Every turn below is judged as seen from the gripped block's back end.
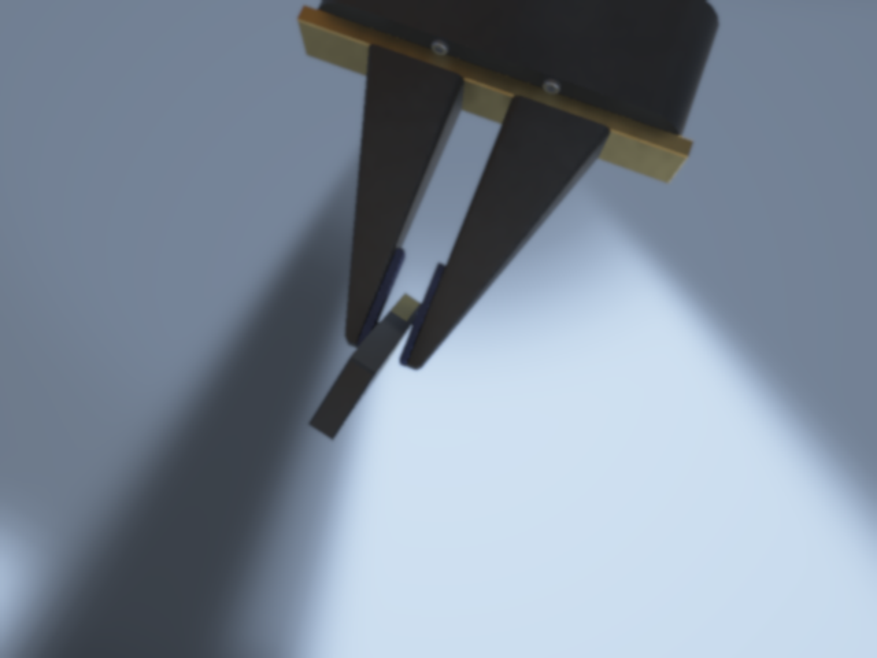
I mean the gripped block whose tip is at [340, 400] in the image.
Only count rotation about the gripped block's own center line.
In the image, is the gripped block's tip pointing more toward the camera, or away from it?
Toward
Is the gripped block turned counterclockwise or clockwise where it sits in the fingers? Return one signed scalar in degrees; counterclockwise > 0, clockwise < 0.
+14
